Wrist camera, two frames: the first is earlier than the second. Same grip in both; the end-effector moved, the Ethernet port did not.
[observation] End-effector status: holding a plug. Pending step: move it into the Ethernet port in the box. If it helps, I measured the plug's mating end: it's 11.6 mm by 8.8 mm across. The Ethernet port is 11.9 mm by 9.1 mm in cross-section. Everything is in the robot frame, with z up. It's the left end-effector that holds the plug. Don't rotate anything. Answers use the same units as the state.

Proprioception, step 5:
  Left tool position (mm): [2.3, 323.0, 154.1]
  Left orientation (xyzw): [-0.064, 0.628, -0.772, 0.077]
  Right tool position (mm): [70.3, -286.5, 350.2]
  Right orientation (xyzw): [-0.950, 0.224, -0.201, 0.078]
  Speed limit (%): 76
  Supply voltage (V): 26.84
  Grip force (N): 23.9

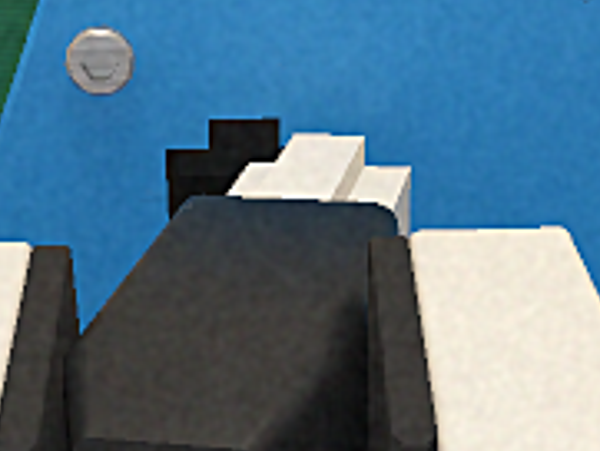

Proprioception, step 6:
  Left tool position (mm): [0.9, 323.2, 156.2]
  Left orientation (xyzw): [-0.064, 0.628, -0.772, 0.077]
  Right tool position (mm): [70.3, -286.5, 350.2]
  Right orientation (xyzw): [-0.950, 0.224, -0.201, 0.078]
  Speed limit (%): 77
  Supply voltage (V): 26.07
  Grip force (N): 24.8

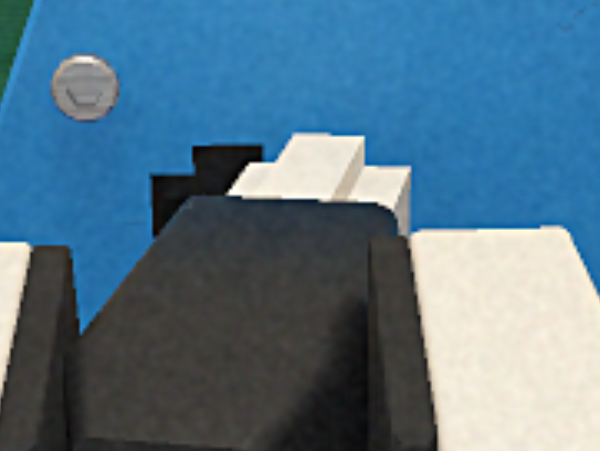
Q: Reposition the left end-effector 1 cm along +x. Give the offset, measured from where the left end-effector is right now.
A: [10.0, 0.0, 0.0]
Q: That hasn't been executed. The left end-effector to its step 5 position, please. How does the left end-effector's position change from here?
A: [1.4, -0.2, -2.1]
